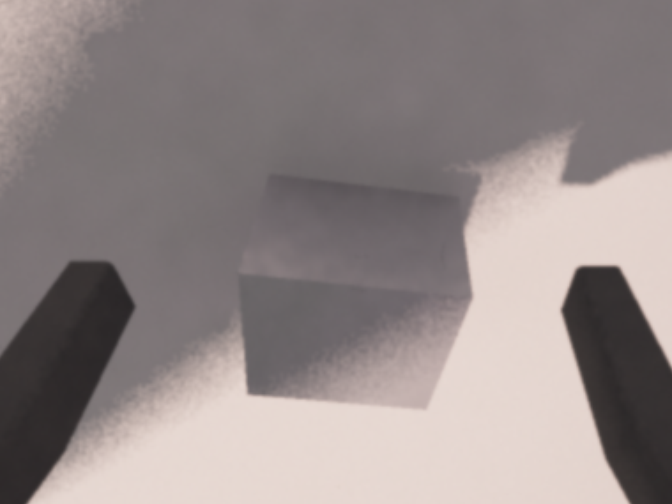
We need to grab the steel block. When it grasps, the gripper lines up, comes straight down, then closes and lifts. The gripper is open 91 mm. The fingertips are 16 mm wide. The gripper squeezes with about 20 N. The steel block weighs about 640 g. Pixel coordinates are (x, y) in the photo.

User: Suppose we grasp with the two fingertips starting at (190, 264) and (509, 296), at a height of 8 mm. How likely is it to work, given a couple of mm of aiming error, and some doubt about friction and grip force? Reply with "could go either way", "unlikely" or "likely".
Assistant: likely
